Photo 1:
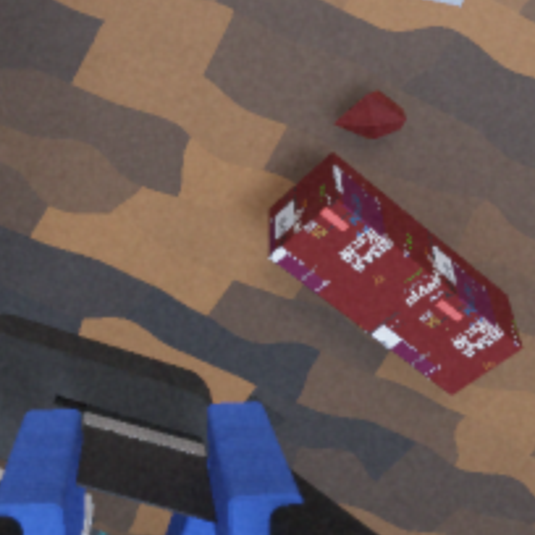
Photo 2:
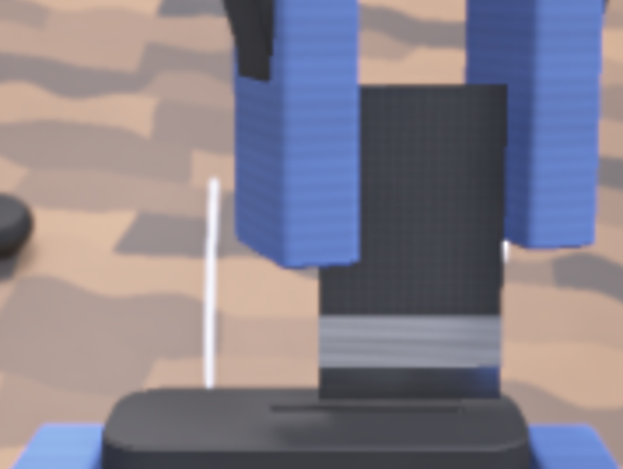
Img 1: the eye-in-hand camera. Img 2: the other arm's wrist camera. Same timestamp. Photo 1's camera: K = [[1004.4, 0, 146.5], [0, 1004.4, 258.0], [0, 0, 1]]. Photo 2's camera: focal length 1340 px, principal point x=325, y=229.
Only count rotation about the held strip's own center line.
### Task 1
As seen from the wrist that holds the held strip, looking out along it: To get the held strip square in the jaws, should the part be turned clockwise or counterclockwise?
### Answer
Counterclockwise

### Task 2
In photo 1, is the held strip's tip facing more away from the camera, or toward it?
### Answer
Away

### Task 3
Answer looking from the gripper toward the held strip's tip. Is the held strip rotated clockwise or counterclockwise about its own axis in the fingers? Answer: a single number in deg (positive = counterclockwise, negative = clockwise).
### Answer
-18

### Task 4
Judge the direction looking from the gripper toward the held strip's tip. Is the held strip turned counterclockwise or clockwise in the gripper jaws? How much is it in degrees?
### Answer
18° clockwise

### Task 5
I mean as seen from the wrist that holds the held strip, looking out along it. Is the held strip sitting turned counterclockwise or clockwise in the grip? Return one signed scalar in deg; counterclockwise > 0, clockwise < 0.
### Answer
-18
